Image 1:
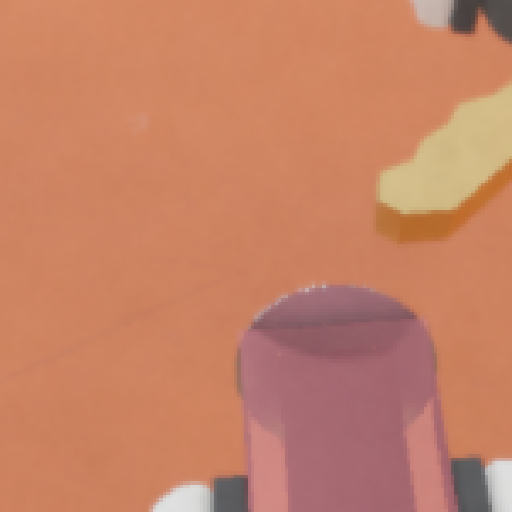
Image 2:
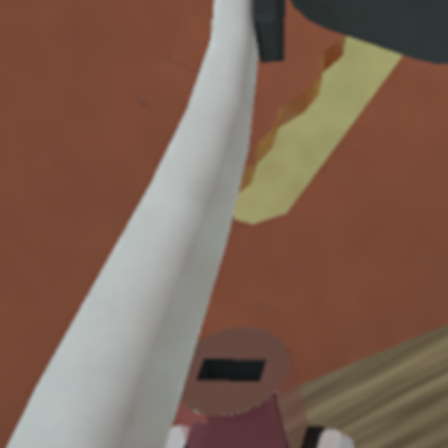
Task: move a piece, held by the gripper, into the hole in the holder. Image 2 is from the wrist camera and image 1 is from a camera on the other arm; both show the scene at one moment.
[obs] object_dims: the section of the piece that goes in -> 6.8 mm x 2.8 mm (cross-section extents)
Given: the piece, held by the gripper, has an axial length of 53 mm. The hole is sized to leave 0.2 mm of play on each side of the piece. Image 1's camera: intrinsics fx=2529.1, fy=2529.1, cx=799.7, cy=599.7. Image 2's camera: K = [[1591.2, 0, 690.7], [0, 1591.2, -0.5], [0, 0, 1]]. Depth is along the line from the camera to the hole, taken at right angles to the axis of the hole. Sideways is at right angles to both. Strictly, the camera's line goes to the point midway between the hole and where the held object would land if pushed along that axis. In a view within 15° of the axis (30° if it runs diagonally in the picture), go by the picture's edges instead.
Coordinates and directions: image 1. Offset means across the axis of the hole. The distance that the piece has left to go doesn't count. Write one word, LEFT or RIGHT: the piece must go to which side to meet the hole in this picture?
LEFT
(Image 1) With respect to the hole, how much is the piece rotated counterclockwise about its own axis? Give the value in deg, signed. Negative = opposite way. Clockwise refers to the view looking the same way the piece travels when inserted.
13
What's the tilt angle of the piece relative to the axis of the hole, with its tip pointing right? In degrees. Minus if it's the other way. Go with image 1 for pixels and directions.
-35
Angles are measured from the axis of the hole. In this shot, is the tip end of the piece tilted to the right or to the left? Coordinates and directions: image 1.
It's tilted to the left.
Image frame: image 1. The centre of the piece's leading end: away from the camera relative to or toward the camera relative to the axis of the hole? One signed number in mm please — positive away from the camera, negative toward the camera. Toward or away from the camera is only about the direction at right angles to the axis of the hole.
2.9
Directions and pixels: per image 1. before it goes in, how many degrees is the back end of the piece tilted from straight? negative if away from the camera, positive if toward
-3°
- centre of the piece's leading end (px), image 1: [388, 222]
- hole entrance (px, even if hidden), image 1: [337, 370]
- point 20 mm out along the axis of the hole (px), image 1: [320, 211]
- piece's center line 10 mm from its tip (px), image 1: [457, 162]
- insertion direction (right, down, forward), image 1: [0.20, 0.62, -0.76]
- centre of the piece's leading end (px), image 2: [244, 211]
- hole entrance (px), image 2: [231, 370]
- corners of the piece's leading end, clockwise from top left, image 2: [235, 199], [253, 204], [252, 224], [234, 219]
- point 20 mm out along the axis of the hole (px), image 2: [197, 246]
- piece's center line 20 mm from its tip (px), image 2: [328, 94]
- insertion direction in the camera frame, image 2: [0.01, 0.80, 0.60]
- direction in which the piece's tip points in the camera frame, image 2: [-0.56, 0.66, 0.50]
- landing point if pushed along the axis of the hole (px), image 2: [278, 352]
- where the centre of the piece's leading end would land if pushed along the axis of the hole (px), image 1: [414, 400]
